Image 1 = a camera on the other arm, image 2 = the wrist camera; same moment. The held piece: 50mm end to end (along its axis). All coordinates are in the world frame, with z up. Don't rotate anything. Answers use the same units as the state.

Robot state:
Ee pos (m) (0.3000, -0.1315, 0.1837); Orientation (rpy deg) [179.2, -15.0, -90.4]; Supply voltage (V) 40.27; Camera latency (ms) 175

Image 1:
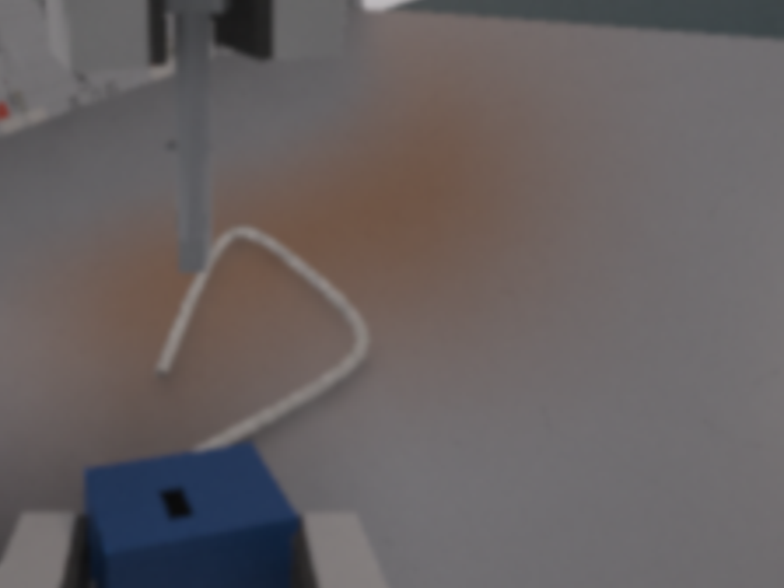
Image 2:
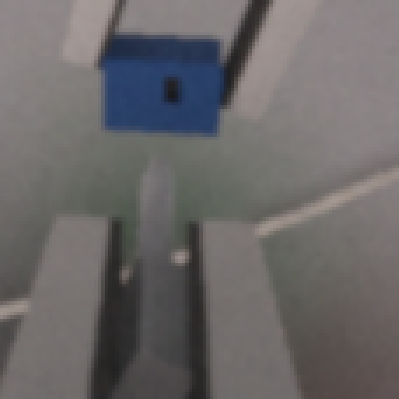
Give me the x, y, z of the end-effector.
(0.3000, -0.1315, 0.1837)
